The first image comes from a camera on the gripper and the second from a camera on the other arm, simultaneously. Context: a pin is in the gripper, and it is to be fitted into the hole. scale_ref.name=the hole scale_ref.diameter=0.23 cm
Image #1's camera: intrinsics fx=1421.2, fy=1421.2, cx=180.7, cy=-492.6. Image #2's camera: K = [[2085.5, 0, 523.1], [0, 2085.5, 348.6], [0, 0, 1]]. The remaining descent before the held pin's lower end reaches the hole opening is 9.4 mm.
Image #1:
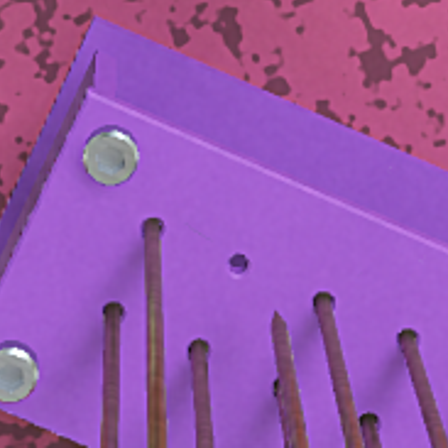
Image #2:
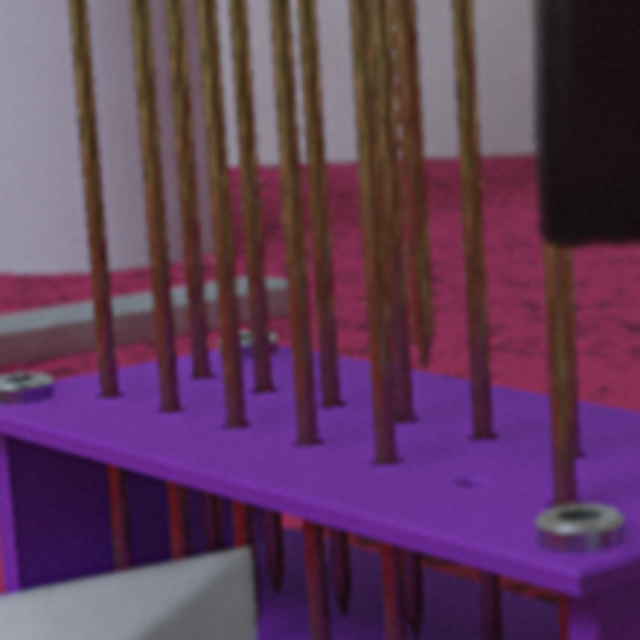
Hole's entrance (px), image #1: (237, 266)
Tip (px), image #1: (275, 311)
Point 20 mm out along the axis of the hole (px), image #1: (251, 372)
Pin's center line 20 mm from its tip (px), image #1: (297, 431)
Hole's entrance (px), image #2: (471, 481)
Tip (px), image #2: (425, 369)
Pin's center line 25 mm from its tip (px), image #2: (407, 65)
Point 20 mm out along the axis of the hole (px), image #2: (459, 243)
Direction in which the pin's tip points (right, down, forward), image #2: [0.05, 0.98, 0.19]
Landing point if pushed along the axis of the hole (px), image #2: (431, 479)
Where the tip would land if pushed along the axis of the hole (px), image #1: (268, 264)
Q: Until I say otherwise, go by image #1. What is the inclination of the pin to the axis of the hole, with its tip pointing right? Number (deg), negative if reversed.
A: 0
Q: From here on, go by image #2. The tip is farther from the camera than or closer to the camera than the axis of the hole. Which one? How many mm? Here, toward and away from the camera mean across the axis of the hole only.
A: Farther, 1.4 mm
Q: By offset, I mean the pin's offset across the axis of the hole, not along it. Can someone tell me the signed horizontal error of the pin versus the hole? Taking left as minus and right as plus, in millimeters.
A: -3.3 mm
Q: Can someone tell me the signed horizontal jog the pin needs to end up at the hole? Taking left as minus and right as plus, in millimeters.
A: +3.3 mm
